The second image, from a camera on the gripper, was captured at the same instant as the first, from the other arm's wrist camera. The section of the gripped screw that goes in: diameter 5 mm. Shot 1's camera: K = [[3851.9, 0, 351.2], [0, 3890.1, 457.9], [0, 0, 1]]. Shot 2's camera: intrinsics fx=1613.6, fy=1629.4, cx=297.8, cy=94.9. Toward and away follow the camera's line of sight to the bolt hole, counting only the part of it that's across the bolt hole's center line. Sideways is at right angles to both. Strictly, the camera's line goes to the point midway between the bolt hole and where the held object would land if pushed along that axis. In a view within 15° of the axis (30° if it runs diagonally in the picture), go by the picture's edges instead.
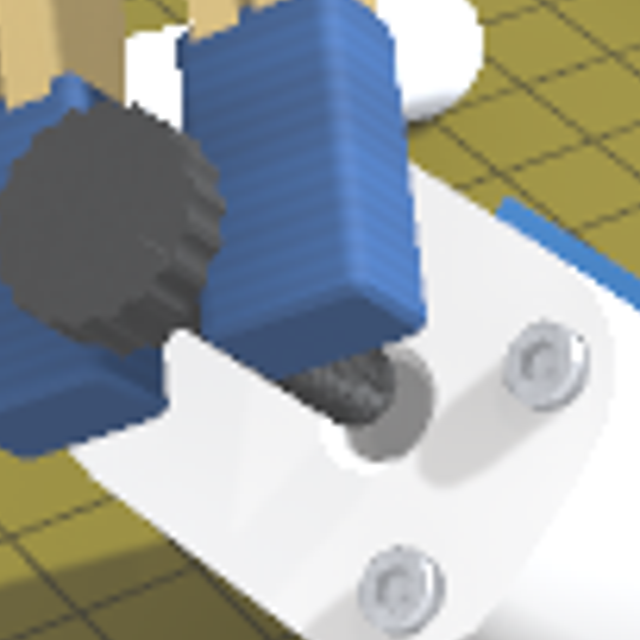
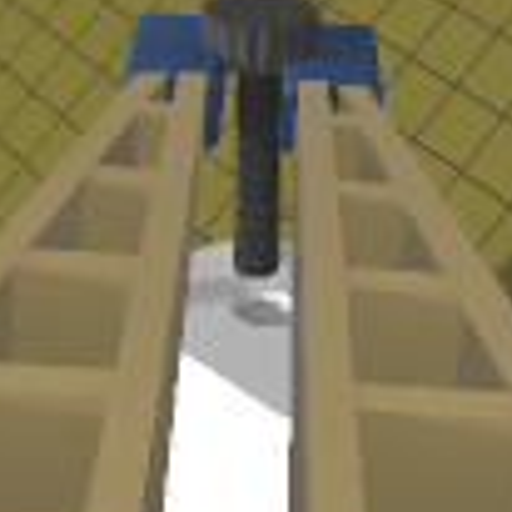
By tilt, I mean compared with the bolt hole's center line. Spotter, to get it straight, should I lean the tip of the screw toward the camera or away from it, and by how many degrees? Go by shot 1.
Toward the camera, 1.8°
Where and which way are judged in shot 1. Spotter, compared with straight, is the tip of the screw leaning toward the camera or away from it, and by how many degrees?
Away from the camera, 1.8°
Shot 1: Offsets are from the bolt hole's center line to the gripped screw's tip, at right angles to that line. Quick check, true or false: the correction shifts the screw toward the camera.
False
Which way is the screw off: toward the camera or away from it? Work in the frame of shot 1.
Toward the camera, 1 mm.
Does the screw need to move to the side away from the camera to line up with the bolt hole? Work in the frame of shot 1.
Yes
